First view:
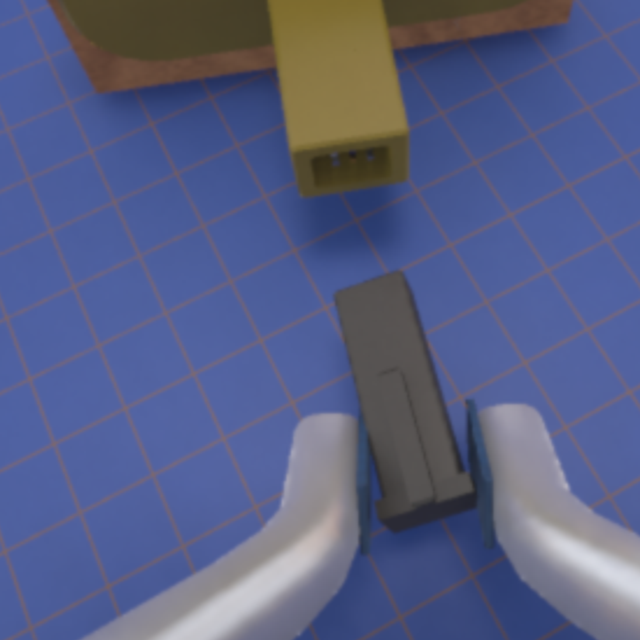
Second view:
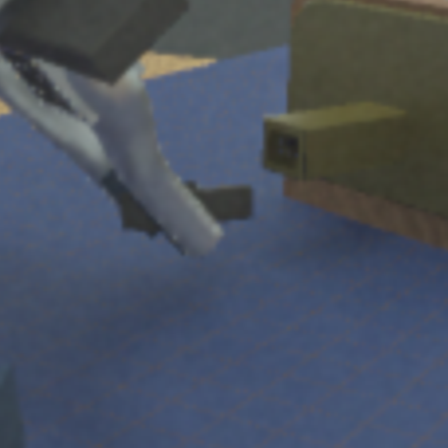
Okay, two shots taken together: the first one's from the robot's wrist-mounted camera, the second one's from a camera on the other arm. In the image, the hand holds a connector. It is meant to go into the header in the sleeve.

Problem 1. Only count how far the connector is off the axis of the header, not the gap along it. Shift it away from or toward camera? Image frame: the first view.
Toward
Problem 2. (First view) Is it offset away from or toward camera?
Away
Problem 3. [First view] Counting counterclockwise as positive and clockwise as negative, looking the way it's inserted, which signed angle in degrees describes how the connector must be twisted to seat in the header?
-12°
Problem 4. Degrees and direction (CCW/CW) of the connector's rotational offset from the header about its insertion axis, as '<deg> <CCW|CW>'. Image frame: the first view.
12 CCW
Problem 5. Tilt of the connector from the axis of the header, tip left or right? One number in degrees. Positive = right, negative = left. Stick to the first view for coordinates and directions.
-5
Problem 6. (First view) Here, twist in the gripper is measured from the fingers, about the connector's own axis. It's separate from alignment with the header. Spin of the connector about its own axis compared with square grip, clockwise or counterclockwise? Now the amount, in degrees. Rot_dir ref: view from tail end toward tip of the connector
Counterclockwise, 12 deg
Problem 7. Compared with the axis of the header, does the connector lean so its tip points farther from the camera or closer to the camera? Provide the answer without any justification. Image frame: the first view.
Farther
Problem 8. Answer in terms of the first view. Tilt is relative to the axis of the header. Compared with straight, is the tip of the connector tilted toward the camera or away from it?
The tip is tilted 6° away from the camera.
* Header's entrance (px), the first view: x=352, y=167
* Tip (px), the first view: x=373, y=291
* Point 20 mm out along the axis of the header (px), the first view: x=381, y=333
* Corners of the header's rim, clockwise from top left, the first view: x=309, y=157, x=391, y=144, x=392, y=177, x=315, y=189
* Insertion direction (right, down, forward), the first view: [-0.16, -0.90, 0.41]
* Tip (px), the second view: x=238, y=201
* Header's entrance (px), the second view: x=282, y=149
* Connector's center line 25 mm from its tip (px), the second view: x=143, y=211
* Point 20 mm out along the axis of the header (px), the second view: x=205, y=162
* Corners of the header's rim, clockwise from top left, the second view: x=268, y=127, x=298, y=136, x=297, y=171, x=267, y=161
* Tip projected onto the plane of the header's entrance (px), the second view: x=281, y=192
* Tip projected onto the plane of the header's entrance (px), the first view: x=358, y=205
